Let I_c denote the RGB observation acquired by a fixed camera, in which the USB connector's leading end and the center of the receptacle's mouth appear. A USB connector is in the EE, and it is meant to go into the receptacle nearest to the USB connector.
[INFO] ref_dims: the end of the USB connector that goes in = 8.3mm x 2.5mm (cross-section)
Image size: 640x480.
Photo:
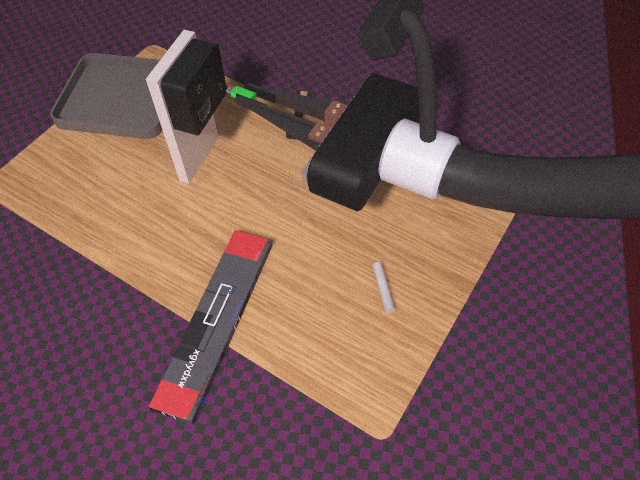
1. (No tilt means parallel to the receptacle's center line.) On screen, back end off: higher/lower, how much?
Lower, 5°
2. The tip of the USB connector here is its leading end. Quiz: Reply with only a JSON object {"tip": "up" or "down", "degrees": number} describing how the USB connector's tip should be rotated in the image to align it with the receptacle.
{"tip": "down", "degrees": 5}
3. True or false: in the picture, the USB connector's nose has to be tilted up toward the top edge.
False
